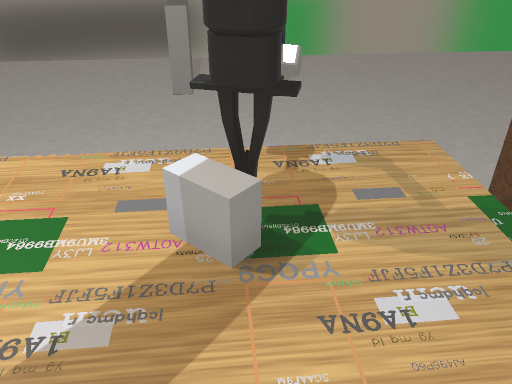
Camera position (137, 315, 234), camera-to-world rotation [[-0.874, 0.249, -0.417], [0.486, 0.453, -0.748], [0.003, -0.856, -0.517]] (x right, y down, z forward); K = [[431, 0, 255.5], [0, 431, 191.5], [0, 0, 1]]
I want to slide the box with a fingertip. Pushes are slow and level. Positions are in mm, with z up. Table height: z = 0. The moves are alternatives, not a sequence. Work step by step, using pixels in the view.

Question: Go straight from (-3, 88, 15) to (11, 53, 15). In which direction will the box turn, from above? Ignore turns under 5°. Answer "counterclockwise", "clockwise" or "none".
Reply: Center of mass: (212, 208)
Path: (270, 254) to (235, 236)
The line of the push goes through the center of mass.
That leaves almost no lever to turn it.
Answer: none

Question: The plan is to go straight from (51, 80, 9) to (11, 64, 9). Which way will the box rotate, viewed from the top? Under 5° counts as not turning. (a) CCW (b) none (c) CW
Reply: Center of mass: (212, 208)
Path: (203, 277) to (240, 249)
Looking along the push, its line passes 35 mm right of the center of mass.
Pushing on the right turns it counterclockwise.
Answer: a
